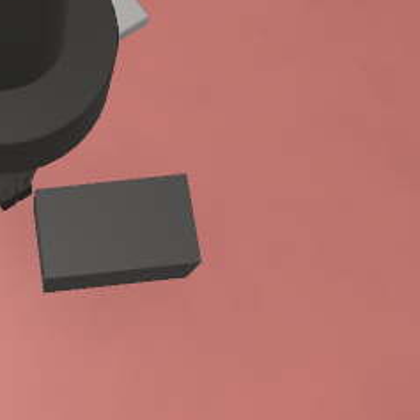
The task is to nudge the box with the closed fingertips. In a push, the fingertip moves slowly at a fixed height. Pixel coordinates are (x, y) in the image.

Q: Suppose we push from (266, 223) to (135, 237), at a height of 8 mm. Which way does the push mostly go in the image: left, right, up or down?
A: left

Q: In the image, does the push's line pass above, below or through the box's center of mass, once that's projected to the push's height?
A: Through it

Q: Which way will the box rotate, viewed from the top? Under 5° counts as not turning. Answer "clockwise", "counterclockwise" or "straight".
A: straight
